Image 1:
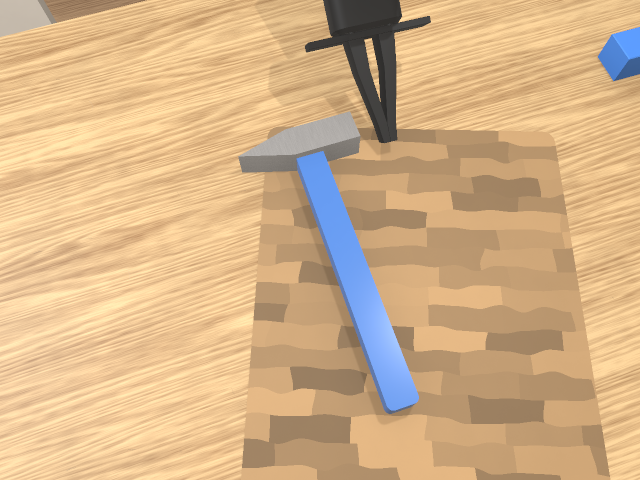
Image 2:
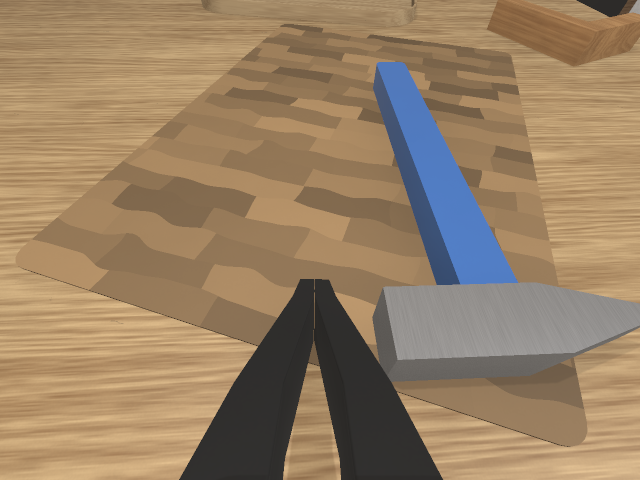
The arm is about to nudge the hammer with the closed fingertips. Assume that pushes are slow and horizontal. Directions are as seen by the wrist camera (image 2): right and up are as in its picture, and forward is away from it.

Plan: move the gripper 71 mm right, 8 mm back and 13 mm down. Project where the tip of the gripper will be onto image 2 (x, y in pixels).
(488, 335)

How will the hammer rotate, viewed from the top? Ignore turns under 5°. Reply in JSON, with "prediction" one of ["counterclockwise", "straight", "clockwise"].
{"prediction": "counterclockwise"}
